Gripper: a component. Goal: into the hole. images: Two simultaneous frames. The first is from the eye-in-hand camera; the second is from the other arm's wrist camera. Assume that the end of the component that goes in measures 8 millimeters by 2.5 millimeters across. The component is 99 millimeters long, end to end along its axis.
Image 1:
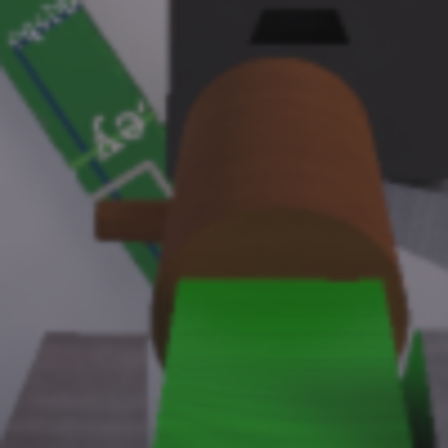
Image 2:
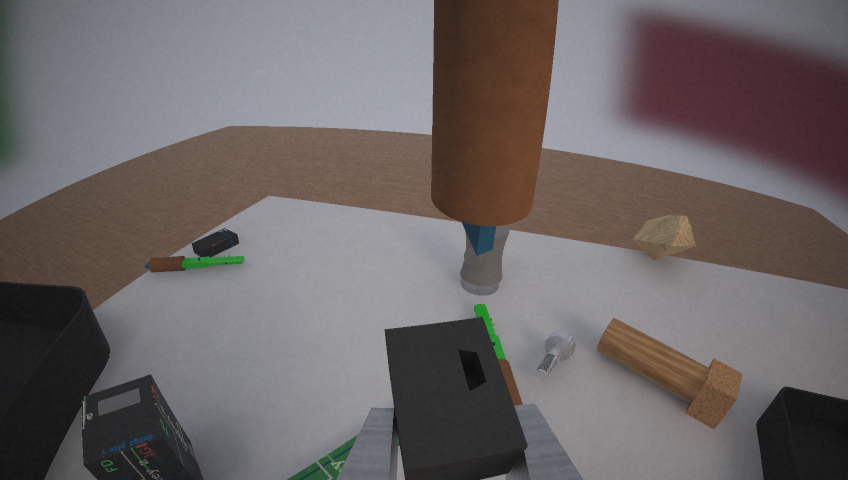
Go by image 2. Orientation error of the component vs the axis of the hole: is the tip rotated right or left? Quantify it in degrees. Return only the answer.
Right, 1°

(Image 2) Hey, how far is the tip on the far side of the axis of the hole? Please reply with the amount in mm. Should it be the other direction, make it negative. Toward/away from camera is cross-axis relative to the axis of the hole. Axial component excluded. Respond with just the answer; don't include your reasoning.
2.7

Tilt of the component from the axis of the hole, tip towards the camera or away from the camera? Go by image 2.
Towards

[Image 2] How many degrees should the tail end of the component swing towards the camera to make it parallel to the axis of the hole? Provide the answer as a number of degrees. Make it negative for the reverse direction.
2
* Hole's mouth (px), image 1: [299, 27]
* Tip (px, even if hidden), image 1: [276, 121]
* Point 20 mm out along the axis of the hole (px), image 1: [315, 79]
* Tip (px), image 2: [477, 238]
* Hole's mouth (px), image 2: [472, 368]
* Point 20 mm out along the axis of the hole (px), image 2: [487, 294]
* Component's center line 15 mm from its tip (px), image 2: [487, 134]
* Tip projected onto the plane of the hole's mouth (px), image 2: [461, 354]
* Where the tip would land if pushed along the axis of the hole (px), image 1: [261, 41]

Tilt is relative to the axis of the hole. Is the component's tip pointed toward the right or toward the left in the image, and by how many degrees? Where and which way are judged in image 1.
Toward the right, 3°

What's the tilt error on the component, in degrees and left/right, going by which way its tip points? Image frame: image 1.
3° right
